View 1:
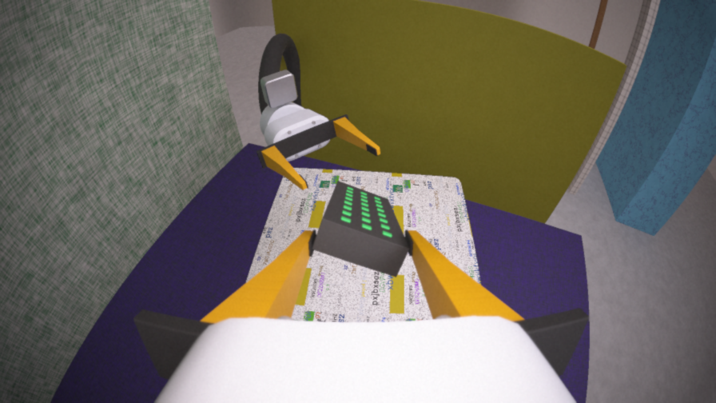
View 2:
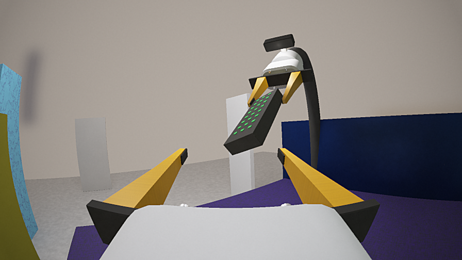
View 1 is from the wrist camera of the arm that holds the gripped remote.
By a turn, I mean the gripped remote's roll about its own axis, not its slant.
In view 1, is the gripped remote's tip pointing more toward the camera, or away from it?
Away
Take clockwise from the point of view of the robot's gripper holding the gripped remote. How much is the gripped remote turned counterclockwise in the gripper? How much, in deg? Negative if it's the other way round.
-20.4
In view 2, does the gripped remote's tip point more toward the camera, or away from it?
Toward
